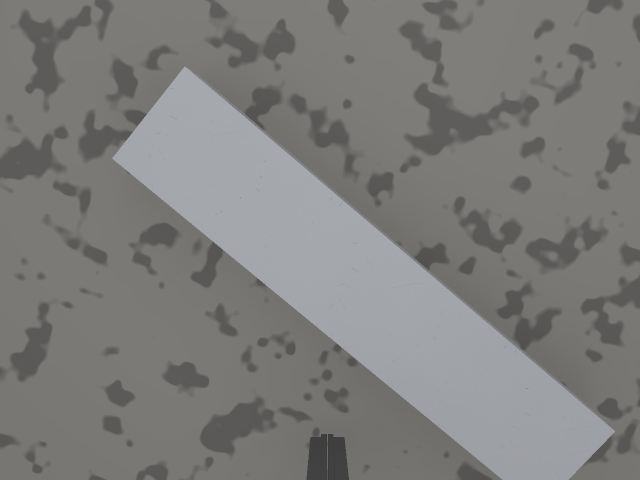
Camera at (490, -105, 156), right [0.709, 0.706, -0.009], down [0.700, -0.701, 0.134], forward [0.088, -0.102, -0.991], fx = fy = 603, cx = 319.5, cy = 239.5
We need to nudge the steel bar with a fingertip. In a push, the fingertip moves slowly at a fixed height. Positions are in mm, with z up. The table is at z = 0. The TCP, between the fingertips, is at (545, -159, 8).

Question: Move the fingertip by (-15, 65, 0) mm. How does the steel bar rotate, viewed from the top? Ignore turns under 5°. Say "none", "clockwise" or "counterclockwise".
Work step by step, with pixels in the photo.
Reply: The push goes from (327, 456) to (468, 241).
In the photo, it goes mostly up.
The center of mass is at (368, 291).
The push's line passes right of the center of mass.
Pushing up, right of the center of mass, turns it counterclockwise.
Answer: counterclockwise
